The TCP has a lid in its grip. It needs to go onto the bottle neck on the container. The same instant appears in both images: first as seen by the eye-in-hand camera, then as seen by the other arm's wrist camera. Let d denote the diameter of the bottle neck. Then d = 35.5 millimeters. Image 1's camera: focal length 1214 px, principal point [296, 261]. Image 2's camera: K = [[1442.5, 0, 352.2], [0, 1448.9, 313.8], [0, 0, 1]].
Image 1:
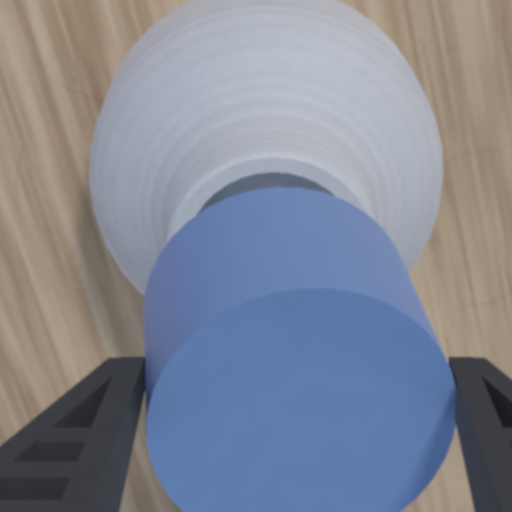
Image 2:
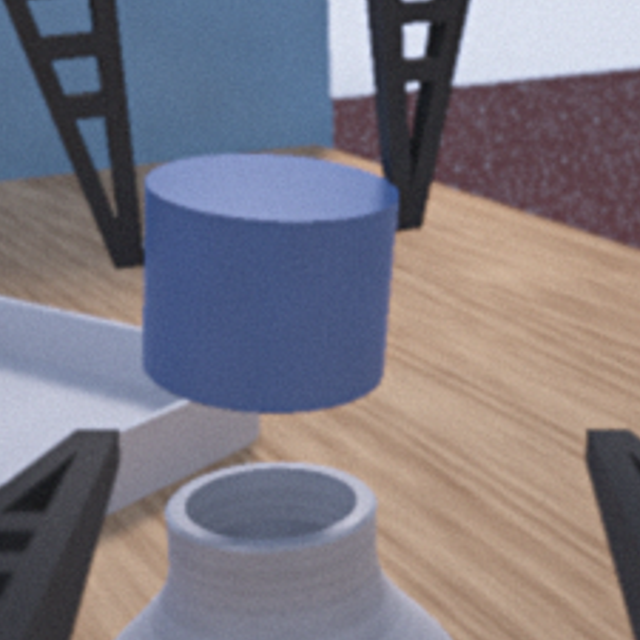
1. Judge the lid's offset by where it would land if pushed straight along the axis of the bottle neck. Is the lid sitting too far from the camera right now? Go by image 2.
Yes
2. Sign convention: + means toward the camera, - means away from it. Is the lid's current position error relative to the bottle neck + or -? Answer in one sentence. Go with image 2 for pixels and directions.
The error is -.
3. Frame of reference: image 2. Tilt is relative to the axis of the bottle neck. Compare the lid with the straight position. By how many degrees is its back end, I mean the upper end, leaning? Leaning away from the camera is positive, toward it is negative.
-3°
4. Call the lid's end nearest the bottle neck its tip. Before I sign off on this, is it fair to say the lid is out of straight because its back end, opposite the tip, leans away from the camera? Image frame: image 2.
No
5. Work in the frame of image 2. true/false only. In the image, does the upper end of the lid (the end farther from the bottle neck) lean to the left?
false
